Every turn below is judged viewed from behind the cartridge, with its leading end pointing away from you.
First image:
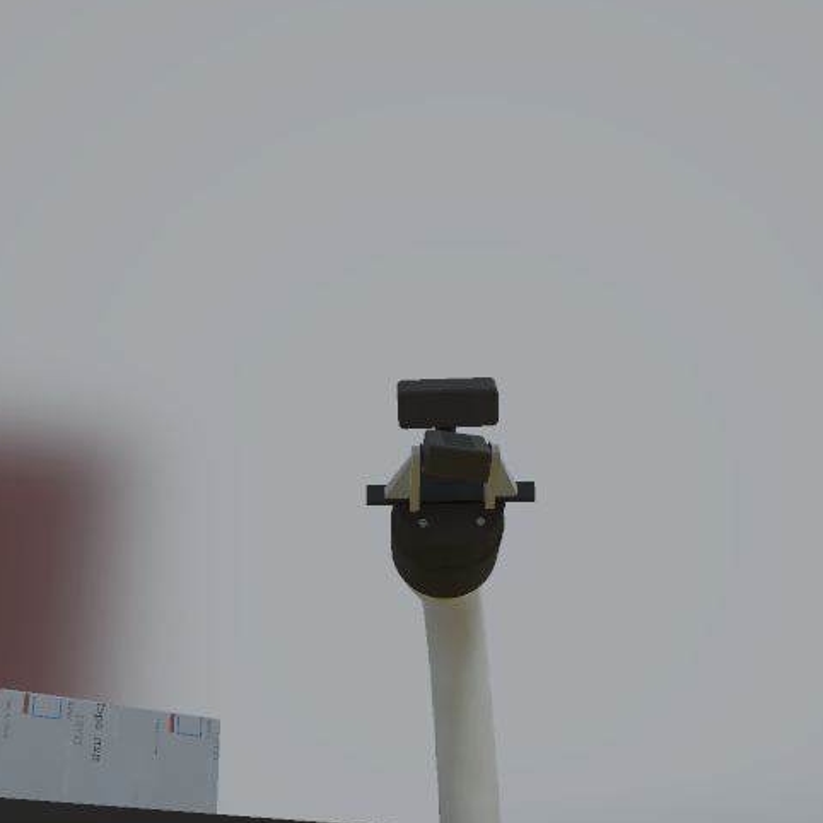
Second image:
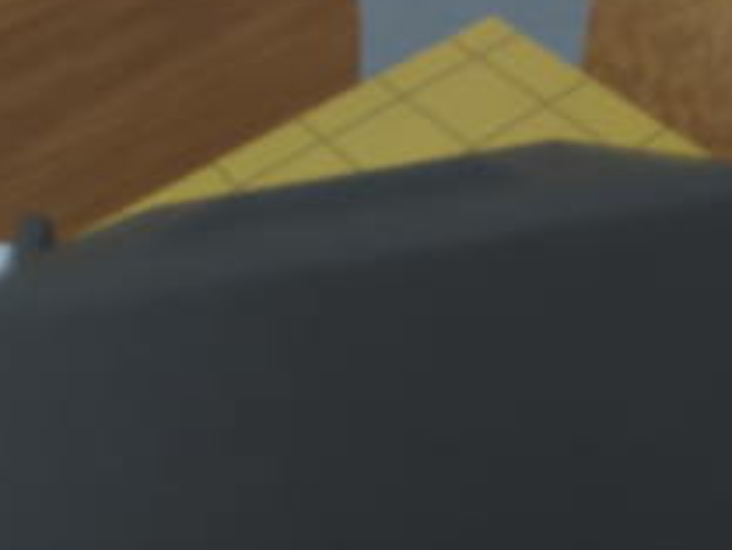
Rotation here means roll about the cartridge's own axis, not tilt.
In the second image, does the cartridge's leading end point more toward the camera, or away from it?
Away

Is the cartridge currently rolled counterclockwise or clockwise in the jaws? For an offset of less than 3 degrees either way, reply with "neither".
Counterclockwise

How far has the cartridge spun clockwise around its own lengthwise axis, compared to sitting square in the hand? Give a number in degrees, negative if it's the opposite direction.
-9
